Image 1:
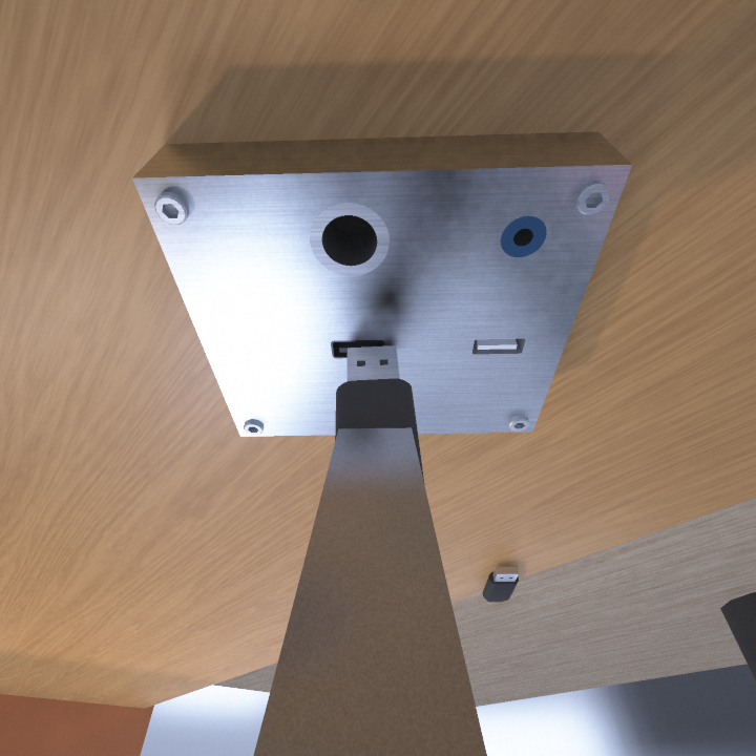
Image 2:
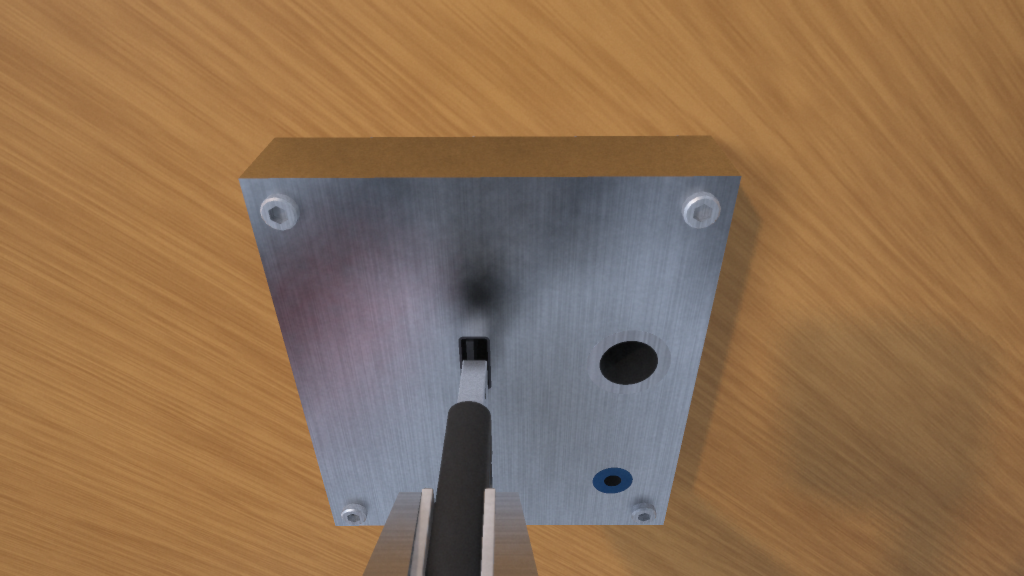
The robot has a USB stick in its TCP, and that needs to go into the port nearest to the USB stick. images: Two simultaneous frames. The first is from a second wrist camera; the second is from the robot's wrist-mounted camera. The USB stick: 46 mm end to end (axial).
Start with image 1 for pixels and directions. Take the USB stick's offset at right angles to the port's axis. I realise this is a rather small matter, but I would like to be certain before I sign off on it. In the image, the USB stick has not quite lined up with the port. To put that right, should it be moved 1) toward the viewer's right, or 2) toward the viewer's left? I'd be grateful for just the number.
2
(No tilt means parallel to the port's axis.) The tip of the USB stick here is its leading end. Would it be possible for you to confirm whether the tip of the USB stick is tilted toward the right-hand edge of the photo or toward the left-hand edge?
It is tilted toward the left-hand edge.
